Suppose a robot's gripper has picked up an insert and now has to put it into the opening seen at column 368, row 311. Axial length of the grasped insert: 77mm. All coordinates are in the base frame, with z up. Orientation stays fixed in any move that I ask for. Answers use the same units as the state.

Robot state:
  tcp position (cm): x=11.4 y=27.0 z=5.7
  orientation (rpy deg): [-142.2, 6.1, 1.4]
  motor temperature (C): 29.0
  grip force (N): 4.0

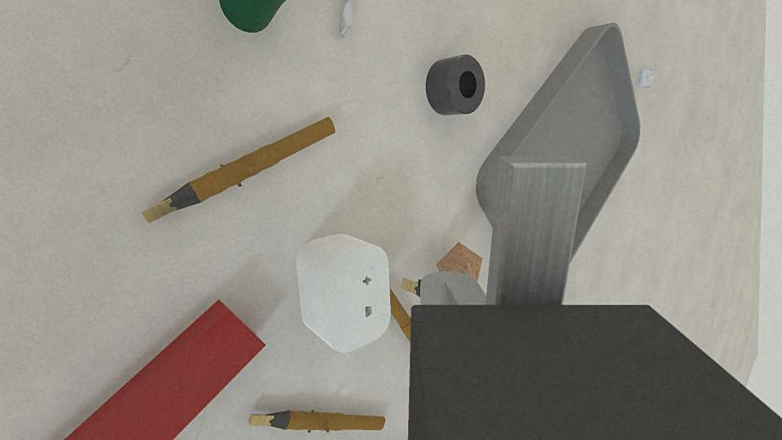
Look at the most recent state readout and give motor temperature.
29.0 C
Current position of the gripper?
x=11.4 y=27.0 z=5.7
